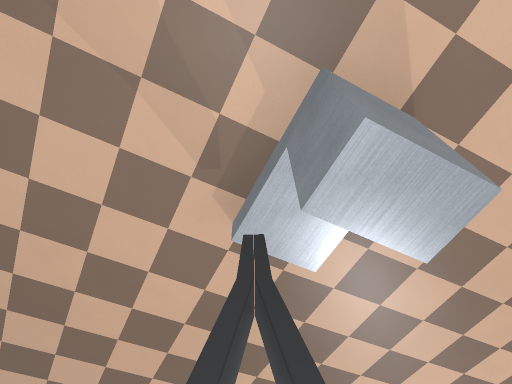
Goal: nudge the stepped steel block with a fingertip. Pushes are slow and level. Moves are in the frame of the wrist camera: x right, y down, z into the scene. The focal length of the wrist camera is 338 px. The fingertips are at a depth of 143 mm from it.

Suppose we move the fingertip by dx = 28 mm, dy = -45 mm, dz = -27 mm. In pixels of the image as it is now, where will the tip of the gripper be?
(335, 138)

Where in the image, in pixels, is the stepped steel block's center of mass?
(344, 174)

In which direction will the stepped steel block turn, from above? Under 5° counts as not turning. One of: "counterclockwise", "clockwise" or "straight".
clockwise

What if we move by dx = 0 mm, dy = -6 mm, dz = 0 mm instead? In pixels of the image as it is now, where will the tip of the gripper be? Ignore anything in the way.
(253, 239)

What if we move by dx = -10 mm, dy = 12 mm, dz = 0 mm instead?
(231, 281)
